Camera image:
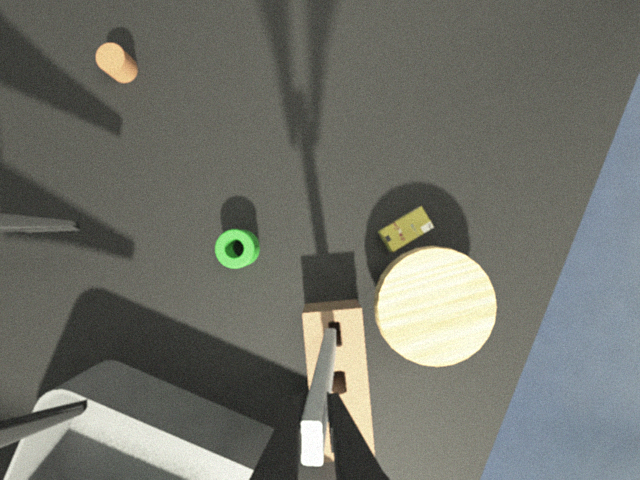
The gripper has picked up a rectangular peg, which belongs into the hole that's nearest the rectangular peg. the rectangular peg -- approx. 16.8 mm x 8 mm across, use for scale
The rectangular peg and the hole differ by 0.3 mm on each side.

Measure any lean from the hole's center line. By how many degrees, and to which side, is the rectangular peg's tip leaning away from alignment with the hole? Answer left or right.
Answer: 6 degrees, right
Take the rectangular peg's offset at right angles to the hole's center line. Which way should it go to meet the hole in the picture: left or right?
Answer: Right
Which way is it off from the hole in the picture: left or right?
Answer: Left
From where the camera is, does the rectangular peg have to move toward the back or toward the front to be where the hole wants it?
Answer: front
